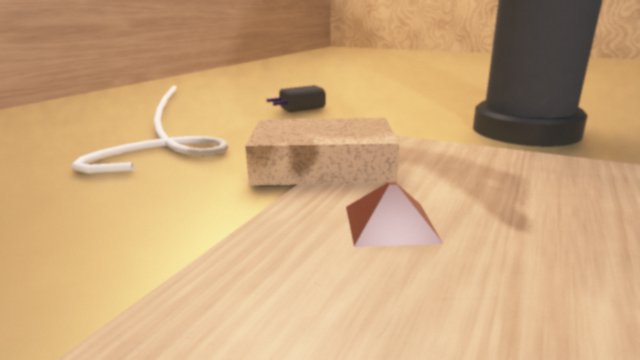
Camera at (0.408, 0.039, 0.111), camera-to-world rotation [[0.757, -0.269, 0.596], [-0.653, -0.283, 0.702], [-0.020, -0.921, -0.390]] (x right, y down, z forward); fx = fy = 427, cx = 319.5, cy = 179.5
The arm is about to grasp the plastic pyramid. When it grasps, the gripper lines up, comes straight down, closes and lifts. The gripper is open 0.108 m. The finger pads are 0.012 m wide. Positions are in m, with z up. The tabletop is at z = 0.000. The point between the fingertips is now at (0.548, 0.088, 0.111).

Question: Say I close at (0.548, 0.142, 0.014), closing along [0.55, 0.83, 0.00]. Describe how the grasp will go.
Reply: It slips out of the fingers as they lift.
